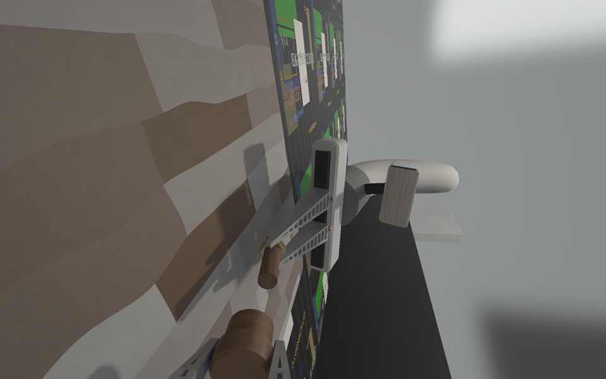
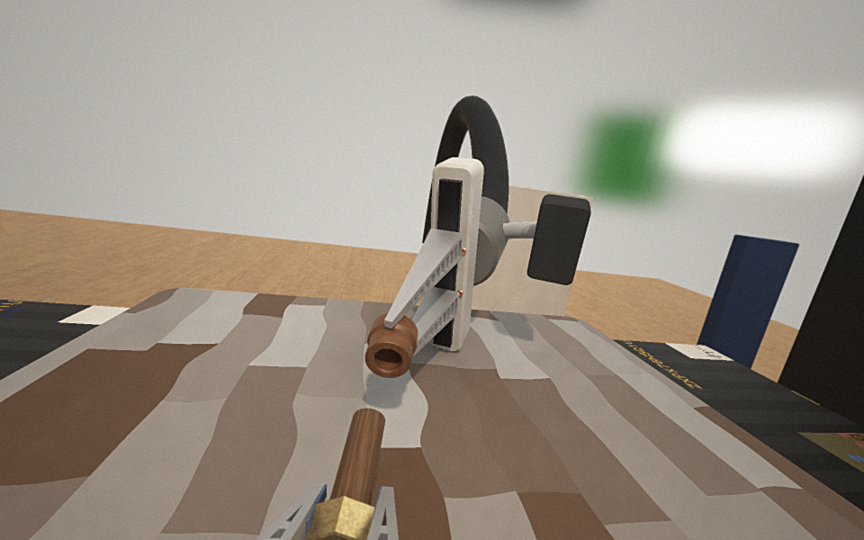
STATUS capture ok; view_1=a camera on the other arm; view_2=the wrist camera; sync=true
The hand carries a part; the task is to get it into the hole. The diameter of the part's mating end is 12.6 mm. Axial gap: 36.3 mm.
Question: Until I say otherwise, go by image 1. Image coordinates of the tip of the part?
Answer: (267, 281)
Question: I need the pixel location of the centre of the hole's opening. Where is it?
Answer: (251, 326)
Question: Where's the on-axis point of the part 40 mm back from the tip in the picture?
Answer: (273, 247)
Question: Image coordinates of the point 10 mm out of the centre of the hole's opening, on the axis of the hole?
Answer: (255, 311)
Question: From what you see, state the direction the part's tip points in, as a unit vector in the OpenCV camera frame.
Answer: [0.03, 0.31, -0.95]
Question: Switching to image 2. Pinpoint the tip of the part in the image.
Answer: (369, 419)
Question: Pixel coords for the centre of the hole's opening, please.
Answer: (387, 360)
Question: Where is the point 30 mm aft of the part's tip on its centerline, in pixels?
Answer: (350, 502)
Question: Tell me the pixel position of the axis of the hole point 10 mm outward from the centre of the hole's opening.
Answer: (384, 375)
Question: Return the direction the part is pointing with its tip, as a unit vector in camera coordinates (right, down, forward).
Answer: [0.04, -0.48, 0.88]
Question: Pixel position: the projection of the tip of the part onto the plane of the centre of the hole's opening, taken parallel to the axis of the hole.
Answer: (385, 356)
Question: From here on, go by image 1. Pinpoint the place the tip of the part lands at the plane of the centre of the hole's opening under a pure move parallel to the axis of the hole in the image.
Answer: (256, 328)
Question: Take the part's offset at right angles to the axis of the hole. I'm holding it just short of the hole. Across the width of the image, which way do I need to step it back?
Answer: To the left.
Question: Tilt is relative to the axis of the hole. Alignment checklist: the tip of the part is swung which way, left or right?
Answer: right
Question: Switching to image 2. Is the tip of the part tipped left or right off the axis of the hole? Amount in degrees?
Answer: Left, 1°
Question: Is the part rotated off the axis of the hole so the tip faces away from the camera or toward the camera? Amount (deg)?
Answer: Toward, 2°
